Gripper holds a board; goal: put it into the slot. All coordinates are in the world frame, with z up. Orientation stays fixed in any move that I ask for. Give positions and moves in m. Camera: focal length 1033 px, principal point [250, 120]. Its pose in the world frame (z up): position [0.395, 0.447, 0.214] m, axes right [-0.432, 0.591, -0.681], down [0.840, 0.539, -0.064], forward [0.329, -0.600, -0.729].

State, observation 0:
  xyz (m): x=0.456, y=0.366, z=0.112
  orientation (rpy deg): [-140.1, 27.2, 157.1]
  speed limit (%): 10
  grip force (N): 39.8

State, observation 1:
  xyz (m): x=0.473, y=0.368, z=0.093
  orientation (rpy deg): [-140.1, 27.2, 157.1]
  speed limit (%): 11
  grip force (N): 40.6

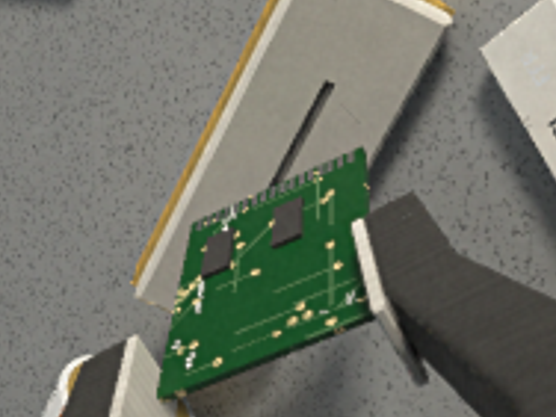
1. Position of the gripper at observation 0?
x=0.456, y=0.366, z=0.112

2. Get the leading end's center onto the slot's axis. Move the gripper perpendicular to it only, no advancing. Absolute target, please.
x=0.472, y=0.369, z=0.092

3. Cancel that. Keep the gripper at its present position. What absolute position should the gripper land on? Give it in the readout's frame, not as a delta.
x=0.473, y=0.368, z=0.093

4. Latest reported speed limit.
11%
